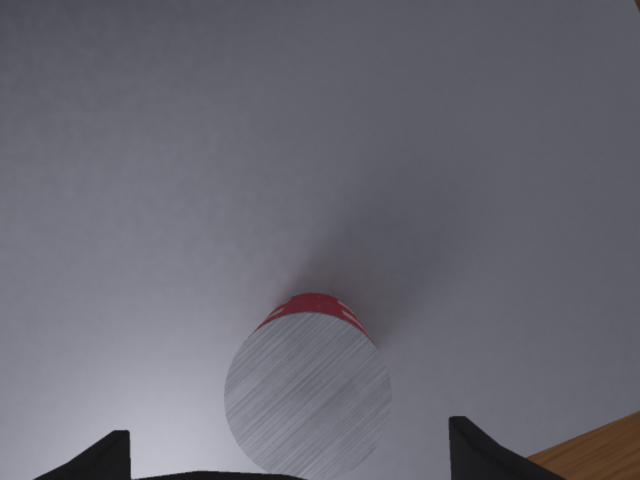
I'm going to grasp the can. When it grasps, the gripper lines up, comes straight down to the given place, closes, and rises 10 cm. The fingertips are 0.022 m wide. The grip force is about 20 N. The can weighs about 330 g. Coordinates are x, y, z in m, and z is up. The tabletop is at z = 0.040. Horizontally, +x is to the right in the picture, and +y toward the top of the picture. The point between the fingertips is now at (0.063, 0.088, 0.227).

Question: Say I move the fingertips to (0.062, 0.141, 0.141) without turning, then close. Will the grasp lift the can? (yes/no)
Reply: no
